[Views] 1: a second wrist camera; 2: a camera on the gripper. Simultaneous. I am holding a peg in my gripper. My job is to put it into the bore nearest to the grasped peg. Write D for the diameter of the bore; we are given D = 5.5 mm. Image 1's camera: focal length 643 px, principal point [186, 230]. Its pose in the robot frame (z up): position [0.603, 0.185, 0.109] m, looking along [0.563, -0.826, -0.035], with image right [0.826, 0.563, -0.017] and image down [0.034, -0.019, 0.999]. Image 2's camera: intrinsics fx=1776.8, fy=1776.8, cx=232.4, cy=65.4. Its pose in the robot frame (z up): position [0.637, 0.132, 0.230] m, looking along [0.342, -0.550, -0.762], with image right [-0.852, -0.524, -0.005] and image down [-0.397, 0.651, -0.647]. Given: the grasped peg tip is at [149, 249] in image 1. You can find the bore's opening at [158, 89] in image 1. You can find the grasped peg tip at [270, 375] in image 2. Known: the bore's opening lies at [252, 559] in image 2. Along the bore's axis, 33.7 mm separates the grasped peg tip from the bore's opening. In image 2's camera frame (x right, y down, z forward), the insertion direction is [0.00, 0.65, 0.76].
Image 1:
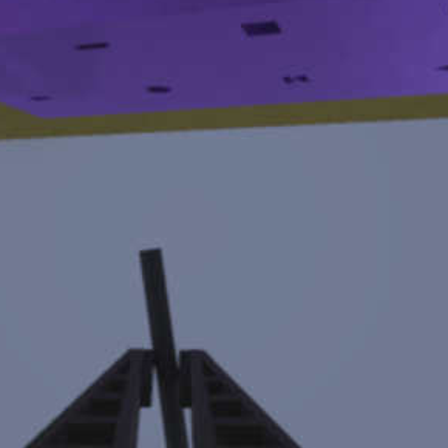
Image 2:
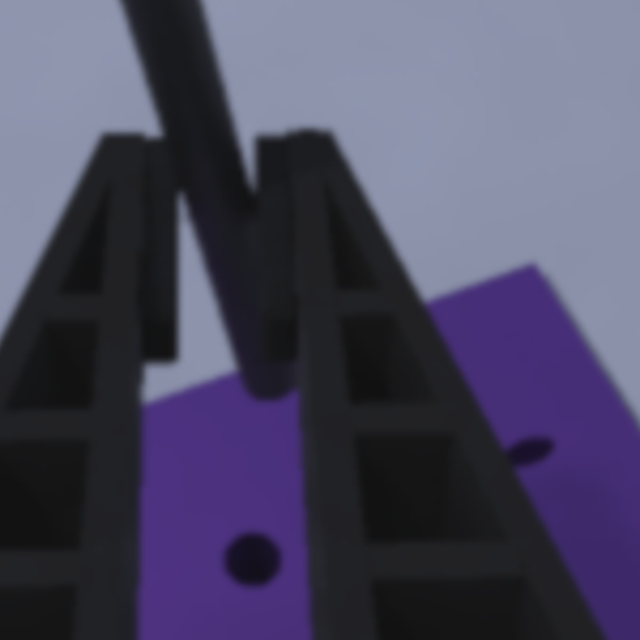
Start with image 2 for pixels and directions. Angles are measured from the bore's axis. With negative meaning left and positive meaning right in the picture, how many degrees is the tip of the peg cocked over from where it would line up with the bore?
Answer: 9°

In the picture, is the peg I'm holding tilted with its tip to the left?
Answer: No
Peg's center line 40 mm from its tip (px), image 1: [176, 441]
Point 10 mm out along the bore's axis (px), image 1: [157, 136]
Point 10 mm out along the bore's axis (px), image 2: [253, 510]
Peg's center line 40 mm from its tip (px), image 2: [174, 46]
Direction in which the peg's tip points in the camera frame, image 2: [0.16, 0.63, 0.76]
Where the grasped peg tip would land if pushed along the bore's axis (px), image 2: [266, 562]
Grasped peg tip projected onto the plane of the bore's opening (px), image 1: [152, 89]

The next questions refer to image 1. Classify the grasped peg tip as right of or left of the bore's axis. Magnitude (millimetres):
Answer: Left, 1.2 mm

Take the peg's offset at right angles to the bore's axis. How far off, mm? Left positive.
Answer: 1.2 mm

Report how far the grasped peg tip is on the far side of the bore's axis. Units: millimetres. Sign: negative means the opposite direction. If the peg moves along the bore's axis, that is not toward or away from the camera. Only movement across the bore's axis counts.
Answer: -0.3
